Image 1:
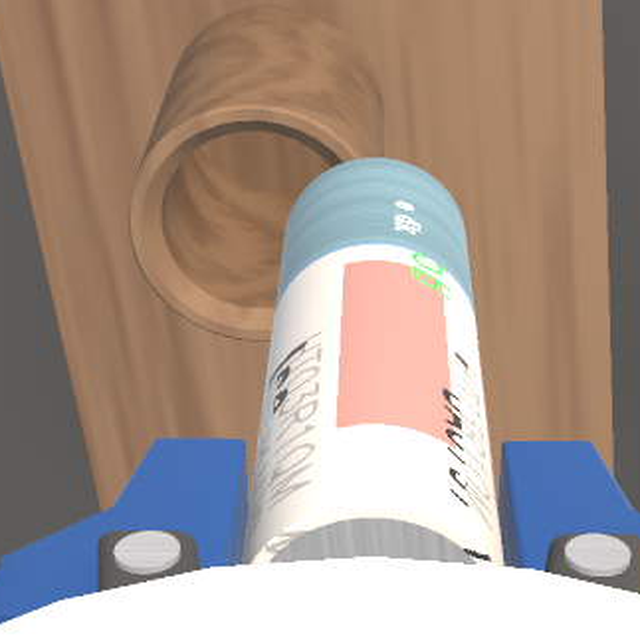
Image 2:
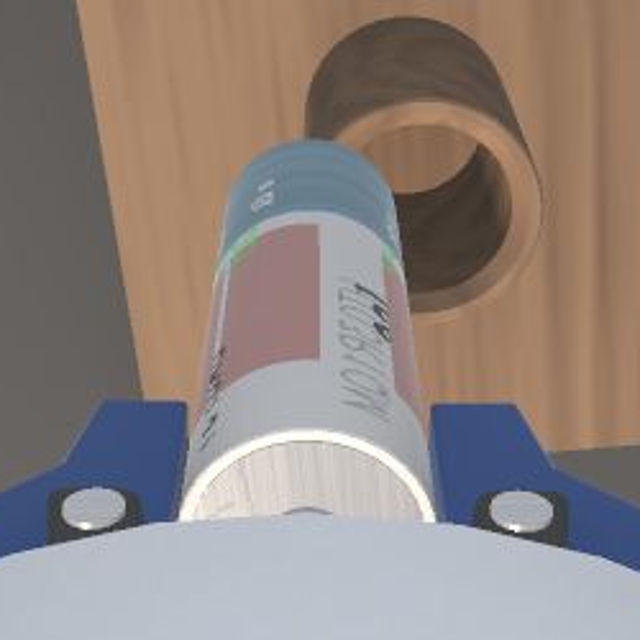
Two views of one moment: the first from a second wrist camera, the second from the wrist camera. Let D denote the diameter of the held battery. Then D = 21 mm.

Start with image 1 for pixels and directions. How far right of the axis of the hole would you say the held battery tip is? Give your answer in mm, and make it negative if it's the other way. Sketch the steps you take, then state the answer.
Tip at (375, 242), hole at (256, 229)
Gap along the axis ≈ 2.6 mm
Pushed straight in, it lands at (375, 233)
Its miss has a component of 119.2 px right
Scale that way ≈ 8.54 px/mm
Offset = 119.2 / 8.54 = 14.0 mm
Final answer: 14.0

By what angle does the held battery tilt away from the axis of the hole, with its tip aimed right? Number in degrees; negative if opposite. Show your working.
Tip at (375, 242)
50 mm back along its center line: (373, 478)
If it were straight, that would be at (373, 478)
The difference has a component of 0.0 px left
At about 11.37 px/mm, that's 0.0 / 11.37 = 0.0 mm
Its tail end leans asin(0.0 / 50) = 0° that way
Final answer: 0

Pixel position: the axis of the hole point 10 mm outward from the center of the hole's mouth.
(249, 265)

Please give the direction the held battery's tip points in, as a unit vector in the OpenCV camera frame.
[-0.01, -0.50, 0.87]

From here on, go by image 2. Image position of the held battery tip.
(310, 220)

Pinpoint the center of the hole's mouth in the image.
(423, 216)

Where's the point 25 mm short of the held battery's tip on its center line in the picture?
(309, 306)

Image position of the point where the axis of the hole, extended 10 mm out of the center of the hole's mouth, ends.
(428, 247)

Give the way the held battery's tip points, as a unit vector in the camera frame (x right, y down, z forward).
[-0.01, -0.45, 0.89]

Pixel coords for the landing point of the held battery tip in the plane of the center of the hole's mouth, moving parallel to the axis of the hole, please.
(310, 212)
